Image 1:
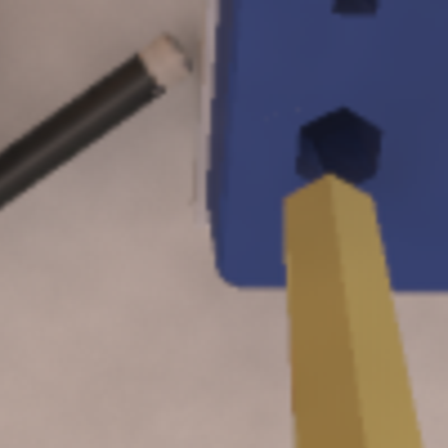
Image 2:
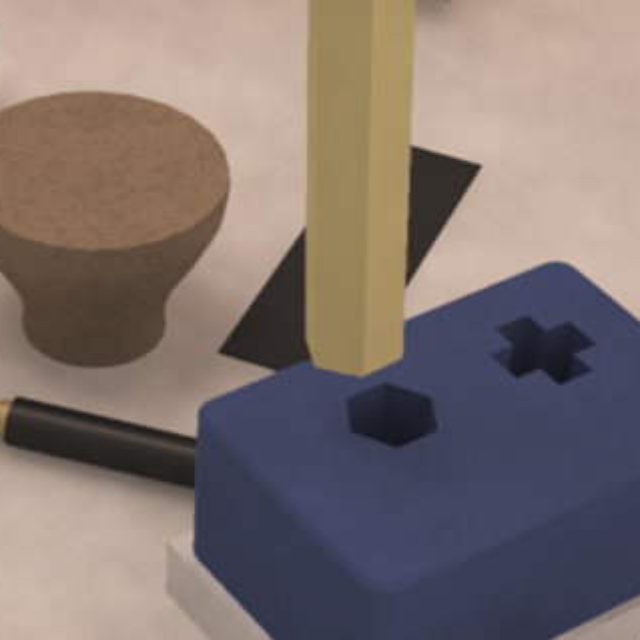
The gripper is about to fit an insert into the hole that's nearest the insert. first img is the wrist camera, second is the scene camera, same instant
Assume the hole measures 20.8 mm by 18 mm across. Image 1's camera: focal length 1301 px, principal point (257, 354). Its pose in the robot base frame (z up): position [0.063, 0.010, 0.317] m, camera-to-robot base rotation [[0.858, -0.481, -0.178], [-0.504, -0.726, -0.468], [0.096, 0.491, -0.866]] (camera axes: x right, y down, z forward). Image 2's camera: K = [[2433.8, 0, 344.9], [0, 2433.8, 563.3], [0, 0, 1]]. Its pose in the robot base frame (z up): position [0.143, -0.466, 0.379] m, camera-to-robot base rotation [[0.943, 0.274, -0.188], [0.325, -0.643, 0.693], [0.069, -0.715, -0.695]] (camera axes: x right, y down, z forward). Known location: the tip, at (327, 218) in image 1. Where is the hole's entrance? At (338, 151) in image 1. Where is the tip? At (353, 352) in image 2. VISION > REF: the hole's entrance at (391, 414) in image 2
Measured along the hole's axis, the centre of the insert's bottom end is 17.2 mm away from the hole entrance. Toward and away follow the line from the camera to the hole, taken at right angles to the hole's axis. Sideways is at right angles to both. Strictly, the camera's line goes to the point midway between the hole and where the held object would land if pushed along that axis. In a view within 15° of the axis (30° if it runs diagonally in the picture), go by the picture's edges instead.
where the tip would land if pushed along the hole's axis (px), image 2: (347, 417)
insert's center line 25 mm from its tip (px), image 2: (356, 245)
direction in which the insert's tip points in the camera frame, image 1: [0.00, -0.48, 0.88]
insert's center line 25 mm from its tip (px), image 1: (333, 270)

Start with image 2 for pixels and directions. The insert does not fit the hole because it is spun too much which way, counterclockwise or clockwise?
counterclockwise

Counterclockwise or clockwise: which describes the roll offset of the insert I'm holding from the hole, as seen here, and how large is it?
Counterclockwise, 4.4°.
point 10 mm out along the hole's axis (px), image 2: (395, 377)
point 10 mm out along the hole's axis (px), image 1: (345, 168)
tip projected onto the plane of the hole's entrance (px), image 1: (316, 186)

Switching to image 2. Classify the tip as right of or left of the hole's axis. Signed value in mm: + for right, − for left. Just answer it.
-8.9

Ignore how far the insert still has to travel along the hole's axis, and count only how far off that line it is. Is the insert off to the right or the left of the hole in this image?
The left

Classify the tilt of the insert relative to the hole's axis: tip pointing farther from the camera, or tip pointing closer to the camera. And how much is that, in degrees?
4.4° closer

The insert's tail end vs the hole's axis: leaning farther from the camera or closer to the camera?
farther
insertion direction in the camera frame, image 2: [-0.07, 0.72, 0.70]

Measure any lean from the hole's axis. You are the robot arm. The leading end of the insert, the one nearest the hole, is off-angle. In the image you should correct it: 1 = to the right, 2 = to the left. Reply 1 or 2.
2

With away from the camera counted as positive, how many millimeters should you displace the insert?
2.3 mm
